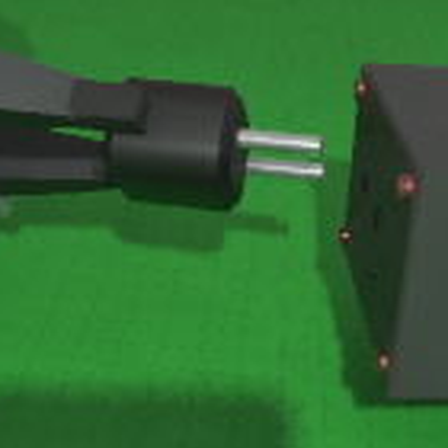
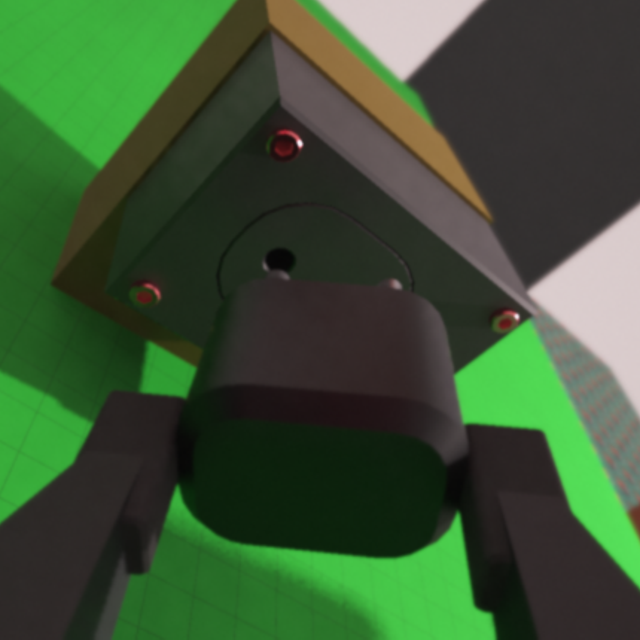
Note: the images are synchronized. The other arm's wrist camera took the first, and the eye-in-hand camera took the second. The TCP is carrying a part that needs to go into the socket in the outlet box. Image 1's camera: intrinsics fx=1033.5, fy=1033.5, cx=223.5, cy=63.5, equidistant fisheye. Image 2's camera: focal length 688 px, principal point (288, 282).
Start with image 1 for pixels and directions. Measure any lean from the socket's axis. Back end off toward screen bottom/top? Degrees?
Toward screen top, 4°
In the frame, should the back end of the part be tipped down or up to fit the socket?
down
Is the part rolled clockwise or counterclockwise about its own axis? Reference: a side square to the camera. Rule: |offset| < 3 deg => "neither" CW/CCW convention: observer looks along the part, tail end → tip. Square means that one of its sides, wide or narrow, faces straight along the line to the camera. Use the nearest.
counterclockwise
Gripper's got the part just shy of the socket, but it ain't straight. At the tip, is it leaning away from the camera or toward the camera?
Toward
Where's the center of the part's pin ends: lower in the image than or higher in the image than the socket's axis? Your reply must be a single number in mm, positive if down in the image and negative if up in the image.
-8.6
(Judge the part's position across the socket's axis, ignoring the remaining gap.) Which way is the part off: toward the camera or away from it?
Away from the camera, 1.4 mm.
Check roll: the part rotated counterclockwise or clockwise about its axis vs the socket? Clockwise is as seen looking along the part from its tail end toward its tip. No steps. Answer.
counterclockwise
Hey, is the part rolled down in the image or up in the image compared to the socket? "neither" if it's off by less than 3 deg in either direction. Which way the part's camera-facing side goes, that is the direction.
up
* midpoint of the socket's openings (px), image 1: (370, 200)
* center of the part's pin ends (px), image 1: (323, 160)
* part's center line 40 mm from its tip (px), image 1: (151, 142)
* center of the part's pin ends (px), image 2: (333, 284)
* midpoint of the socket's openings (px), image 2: (317, 287)
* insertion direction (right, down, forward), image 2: [-0.07, -0.59, 0.81]
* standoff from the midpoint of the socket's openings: 10.7 mm
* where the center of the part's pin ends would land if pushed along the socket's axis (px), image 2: (326, 249)
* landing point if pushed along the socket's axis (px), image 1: (370, 162)
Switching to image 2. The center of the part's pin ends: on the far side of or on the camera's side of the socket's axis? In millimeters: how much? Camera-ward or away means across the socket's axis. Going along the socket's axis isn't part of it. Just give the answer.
camera's side, 8.2 mm
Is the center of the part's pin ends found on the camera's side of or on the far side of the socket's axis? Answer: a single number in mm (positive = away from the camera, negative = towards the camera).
-8.2
